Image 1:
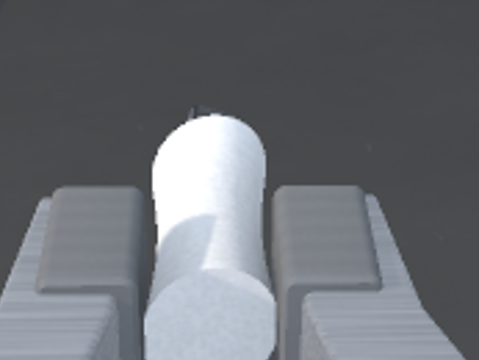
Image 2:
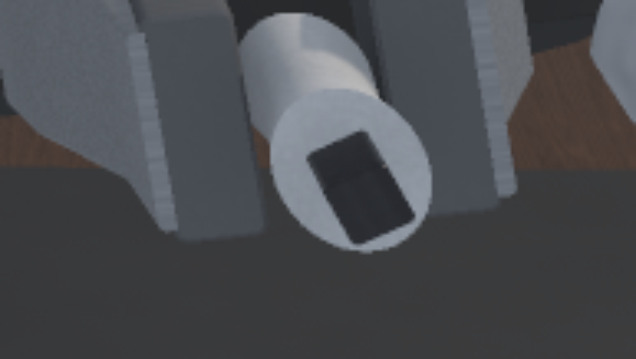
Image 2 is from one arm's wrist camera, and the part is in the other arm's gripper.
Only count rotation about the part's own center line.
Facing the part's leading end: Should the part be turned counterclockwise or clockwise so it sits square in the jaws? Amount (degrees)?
clockwise, 19°
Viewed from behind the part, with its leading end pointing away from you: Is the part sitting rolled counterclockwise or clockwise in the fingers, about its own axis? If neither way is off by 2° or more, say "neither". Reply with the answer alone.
clockwise
